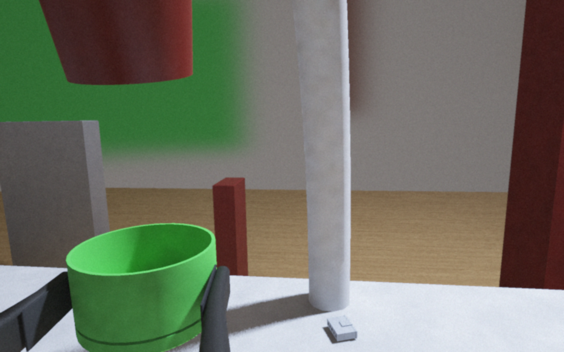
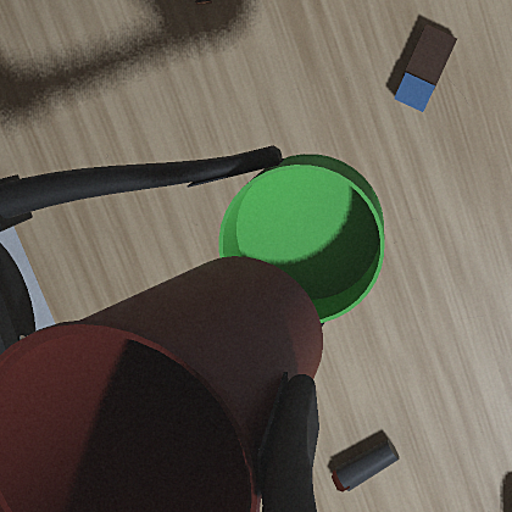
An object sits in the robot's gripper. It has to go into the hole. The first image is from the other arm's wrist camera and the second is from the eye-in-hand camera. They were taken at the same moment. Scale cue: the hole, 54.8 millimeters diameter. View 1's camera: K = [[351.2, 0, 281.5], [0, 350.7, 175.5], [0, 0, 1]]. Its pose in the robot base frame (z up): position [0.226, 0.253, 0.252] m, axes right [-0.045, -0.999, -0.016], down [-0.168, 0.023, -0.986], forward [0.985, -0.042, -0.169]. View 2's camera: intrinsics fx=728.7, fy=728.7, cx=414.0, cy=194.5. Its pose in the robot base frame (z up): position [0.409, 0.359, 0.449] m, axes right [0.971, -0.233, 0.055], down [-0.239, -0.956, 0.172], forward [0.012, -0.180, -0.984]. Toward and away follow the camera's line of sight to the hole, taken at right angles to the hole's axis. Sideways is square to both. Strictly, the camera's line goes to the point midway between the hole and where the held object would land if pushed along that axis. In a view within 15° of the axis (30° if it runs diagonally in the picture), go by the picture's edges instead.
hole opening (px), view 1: [145, 244]
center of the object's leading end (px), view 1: [133, 75]
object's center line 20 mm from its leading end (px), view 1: [123, 15]
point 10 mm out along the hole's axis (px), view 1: [143, 221]
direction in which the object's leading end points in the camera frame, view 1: [0.01, 0.92, 0.40]
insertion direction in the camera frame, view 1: [0.02, 0.98, 0.18]
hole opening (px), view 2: [302, 246]
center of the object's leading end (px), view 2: [244, 333]
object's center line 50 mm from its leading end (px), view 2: [141, 438]
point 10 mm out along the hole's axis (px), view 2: [298, 253]
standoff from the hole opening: 0.0679 m
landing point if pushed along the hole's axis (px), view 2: [280, 263]
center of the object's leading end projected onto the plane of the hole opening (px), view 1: [148, 252]

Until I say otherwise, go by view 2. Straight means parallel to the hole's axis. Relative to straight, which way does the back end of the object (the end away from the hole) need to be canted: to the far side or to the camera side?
Camera side

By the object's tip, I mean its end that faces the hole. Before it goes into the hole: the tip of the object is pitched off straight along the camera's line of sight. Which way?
Toward the lens

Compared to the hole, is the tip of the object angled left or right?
Right.

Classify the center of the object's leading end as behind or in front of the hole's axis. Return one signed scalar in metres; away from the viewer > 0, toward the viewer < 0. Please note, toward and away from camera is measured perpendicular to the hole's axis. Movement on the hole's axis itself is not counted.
0.0090

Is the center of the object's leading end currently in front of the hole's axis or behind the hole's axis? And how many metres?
behind, 0.0090 m

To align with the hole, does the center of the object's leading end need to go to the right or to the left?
right

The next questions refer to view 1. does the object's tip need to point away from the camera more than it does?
no

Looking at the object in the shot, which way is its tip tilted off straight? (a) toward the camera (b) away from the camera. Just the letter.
b
